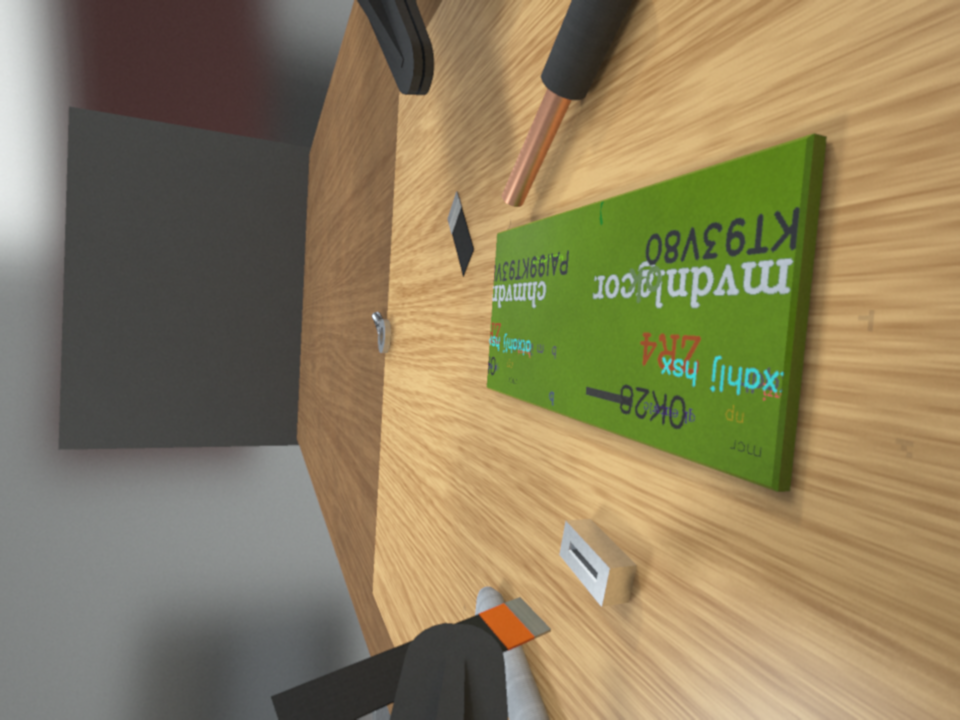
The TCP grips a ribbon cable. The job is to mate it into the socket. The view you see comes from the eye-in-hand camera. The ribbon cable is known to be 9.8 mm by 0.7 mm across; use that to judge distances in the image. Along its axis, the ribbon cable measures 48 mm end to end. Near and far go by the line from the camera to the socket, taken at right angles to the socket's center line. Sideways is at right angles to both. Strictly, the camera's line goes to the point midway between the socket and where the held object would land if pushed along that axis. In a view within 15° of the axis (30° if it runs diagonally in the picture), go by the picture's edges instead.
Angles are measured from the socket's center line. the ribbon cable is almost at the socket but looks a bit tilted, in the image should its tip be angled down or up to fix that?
its tip should be angled down.
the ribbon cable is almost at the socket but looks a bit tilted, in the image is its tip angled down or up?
its tip is angled up.
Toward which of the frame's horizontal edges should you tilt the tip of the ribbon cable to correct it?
Toward the bottom edge
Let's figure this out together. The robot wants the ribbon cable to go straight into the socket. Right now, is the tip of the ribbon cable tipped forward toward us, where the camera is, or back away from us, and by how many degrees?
Back away from us, 8 degrees.
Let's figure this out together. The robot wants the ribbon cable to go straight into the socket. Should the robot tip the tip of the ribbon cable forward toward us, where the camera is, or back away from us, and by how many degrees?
Forward toward us, 8 degrees.
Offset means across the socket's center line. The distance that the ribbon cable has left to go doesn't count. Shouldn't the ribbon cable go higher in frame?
Yes
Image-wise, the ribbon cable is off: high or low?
Low
